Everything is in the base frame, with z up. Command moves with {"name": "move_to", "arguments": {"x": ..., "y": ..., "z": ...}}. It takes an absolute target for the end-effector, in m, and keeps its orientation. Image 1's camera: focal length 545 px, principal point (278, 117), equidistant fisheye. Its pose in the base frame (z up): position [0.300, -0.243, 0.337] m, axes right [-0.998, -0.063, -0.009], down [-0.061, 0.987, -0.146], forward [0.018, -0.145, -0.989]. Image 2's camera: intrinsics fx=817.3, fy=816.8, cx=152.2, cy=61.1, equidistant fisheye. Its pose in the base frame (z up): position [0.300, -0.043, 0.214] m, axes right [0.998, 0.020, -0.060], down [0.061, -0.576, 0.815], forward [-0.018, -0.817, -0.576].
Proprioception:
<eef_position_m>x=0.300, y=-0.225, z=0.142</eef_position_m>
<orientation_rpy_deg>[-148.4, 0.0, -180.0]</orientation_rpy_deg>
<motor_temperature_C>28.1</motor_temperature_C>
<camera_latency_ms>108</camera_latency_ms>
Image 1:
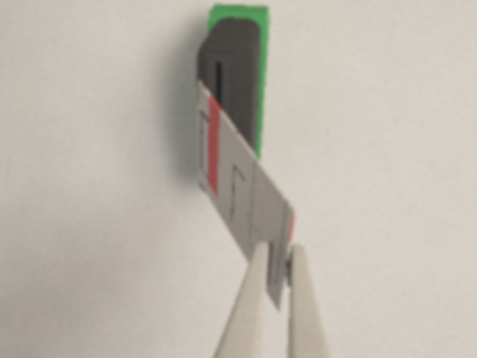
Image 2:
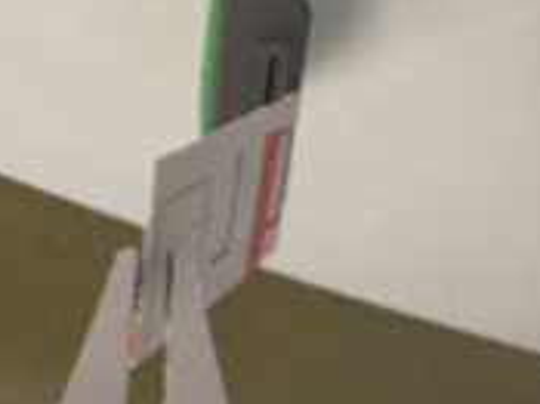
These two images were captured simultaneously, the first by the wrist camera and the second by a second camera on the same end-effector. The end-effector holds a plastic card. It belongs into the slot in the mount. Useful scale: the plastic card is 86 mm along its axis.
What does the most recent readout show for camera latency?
108 ms

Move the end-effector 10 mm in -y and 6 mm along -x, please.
{"name": "move_to", "arguments": {"x": 0.294, "y": -0.235, "z": 0.142}}

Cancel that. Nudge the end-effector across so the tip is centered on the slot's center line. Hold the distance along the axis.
{"name": "move_to", "arguments": {"x": 0.294, "y": -0.224, "z": 0.141}}
